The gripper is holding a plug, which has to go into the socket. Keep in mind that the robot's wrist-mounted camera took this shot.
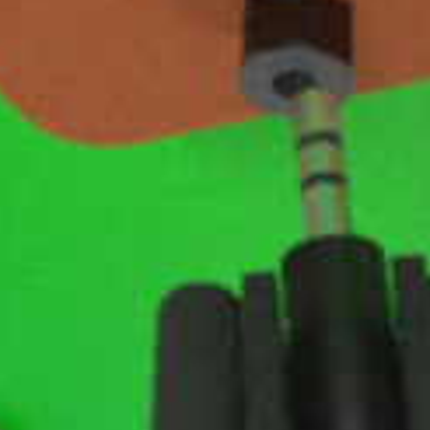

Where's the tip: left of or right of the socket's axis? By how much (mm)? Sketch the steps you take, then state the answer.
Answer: Tip at (314, 96), socket at (294, 84)
Gap along the axis ≈ 2.1 mm
Pushed straight in, it lands at (314, 73)
Its miss has a component of 19.3 px right
Scale that way ≈ 13.13 px/mm
Offset = 19.3 / 13.13 = 1.5 mm
Final answer: Right, 1.5 mm
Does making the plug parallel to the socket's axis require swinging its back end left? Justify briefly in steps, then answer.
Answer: Tip at (314, 96)
20 mm back along its center line: (340, 336)
If it were straight, that would be at (308, 336)
The difference has a component of 32.2 px right
At about 14.5 px/mm, that's 32.2 / 14.5 = 2.2 mm
Its back end leans asin(2.2 / 20) = 6° that way, so its tip points left
Final answer: Yes
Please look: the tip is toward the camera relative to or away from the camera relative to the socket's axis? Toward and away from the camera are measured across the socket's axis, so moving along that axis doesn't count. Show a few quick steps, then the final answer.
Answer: Tip at (314, 96), socket at (294, 84)
Gap along the axis ≈ 2.1 mm
Pushed straight in, it lands at (314, 73)
Its miss has a component of 11.6 px toward the camera
Scale that way ≈ 7.84 px/mm
Offset = 11.6 / 7.84 = 1.5 mm
Final answer: Toward
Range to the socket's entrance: 11.2 cm
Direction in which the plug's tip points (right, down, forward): [-0.11, -0.89, 0.44]
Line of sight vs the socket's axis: 54°
